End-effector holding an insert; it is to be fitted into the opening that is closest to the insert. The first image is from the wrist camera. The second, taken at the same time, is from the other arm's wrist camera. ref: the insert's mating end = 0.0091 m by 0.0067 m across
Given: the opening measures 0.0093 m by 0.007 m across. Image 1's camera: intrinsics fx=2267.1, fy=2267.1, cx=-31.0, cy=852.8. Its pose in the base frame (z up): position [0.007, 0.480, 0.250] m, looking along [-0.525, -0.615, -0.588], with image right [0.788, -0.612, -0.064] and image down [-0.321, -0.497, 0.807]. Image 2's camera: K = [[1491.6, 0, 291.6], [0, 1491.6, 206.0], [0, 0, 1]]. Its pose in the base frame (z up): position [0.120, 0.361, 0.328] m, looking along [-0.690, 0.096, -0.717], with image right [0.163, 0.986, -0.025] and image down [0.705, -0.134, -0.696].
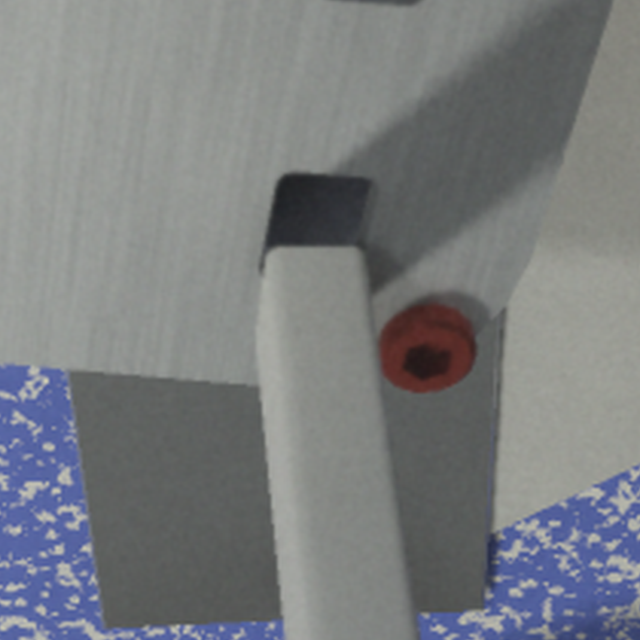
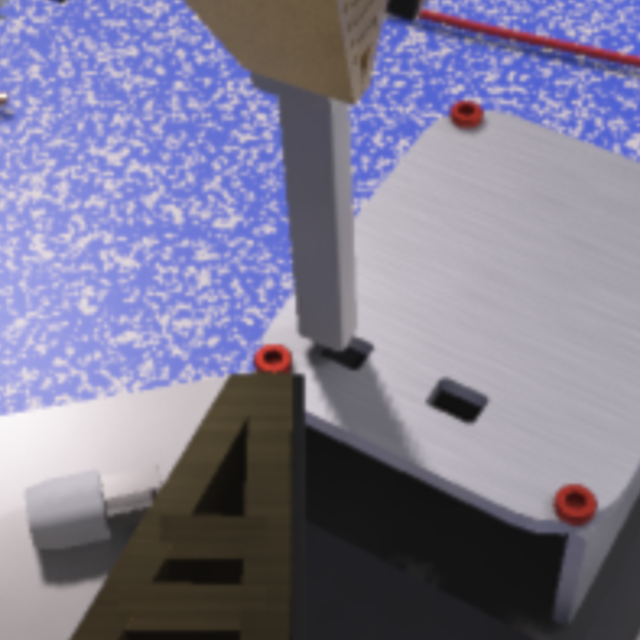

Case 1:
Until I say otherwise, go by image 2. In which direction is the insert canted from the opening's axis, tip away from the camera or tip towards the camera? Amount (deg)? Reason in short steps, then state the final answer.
If it were straight, the insert would be seen about 39° from end-on
It's seen about 37° from end-on
Its back end leans 39 - 37 = 2° towards the camera, so its tip points away from the camera
Answer: Away, 2°

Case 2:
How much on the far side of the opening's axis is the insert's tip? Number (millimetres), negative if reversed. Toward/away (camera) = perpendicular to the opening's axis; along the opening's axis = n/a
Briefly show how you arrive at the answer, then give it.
Image 2: tip at [327, 330], opening at [344, 348]
Image 1: tip at [308, 296], opening at [317, 231]
Let g be the gap along the axis, d the offset away from image 2's camera, and s the offset to the right in image 2
s ≈ -2.8 mm
In image 2 it looks 3.2 mm out along the axis: 0.63 g + 0.78 d + 0.01 s = 3.2
In image 1 it looks -0.8 mm across the axis (right is positive): -0.95 d - 0.32 s = -0.8
Solving: g = 2.9 mm, d = 1.8 mm
Answer: 1.8

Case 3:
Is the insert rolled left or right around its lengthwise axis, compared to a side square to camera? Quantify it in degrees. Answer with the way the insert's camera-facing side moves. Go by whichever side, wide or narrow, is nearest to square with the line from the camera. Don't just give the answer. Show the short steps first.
Across its tip, its midline runs from [304, 321] to [351, 339]
Square to the camera, that would run from [301, 331] to [353, 328]
So it's rolled about 30° left
Answer: Left, 30°

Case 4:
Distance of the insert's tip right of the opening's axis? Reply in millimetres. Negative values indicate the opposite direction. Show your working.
Tip at [327, 330], opening at [344, 348]
Gap along the axis ≈ 2.9 mm
Pushed straight in, it lands at [327, 340]
Its miss has a component of 16.1 px left
Scale that way ≈ 5.7 px/mm
Offset = 16.1 / 5.7 = 2.8 mm
Answer: -2.8

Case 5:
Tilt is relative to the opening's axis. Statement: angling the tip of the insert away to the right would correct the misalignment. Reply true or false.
false

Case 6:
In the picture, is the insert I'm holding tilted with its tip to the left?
No

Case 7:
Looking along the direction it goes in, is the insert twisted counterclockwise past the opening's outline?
Yes.
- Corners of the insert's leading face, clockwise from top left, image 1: [266, 243], [367, 243], [348, 347], [253, 347]
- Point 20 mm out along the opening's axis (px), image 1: [326, 435]
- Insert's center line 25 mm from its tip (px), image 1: [341, 564]
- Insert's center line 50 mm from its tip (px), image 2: [315, 130]
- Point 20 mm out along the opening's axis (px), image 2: [344, 272]
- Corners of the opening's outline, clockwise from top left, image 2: [331, 324], [377, 345], [357, 372], [310, 351]
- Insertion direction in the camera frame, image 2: [0.03, 0.70, 0.72]
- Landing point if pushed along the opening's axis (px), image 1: [307, 269]

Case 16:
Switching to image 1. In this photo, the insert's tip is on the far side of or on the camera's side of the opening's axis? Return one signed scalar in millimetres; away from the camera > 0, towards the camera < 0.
3.2

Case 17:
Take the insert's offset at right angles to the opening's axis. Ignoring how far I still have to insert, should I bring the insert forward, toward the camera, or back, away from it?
I should bring it forward.
